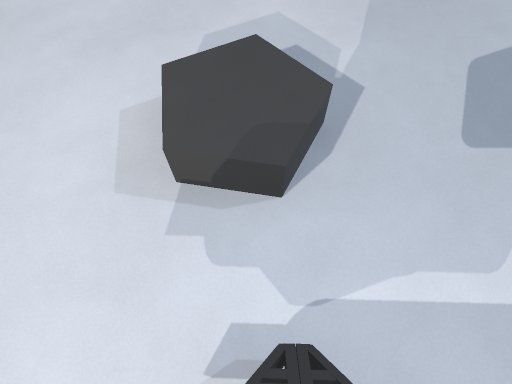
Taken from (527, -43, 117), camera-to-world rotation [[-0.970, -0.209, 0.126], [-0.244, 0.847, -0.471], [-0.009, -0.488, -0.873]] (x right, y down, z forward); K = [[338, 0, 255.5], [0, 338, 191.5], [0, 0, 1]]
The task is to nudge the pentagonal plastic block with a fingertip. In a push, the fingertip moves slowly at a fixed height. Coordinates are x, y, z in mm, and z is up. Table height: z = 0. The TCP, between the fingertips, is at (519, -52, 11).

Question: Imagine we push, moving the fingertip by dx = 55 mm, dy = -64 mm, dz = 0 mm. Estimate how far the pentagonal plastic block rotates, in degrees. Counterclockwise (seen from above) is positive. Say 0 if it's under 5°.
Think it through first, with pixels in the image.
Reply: The push goes from (295, 351) to (187, 140).
In the image, it goes mostly up.
The center of mass is at (241, 114).
The push's line passes left of the center of mass.
Pushing up, left of the center of mass, turns it clockwise.
Answer: -22

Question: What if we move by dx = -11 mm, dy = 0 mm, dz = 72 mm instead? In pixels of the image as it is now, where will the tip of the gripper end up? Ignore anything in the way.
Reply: (480, 325)
